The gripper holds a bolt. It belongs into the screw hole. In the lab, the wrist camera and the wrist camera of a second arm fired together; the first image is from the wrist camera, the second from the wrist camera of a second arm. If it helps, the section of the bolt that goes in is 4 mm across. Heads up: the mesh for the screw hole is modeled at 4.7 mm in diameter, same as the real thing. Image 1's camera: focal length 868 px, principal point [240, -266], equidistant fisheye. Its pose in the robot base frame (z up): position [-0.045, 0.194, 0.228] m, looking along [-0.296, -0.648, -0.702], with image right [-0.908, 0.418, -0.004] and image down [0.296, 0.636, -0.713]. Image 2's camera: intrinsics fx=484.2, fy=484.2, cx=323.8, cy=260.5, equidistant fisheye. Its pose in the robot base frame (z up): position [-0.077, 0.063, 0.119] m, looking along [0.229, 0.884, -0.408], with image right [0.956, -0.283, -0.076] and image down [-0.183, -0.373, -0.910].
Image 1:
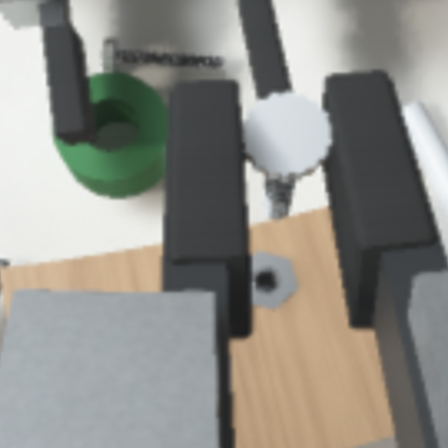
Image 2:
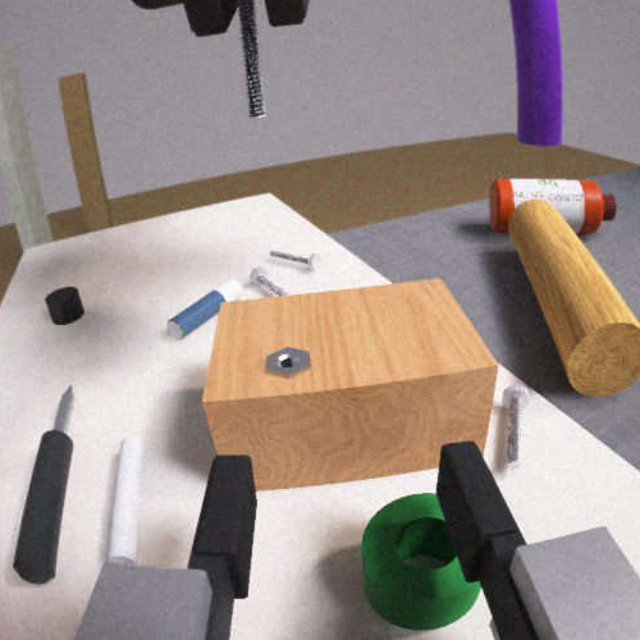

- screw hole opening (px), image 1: [266, 280]
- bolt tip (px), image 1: [276, 207]
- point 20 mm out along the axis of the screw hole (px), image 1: [268, 263]
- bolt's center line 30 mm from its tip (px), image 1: [285, 141]
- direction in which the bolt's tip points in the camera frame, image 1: [0.00, 0.71, 0.70]
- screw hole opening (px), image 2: [288, 360]
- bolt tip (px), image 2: [257, 117]
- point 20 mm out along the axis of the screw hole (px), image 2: [279, 294]
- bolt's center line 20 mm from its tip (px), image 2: [248, 26]
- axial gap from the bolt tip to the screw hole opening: 63 mm
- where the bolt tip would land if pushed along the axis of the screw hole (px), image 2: [288, 360]
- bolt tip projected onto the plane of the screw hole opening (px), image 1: [266, 279]
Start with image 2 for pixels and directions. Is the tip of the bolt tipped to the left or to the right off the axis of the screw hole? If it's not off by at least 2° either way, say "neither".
neither
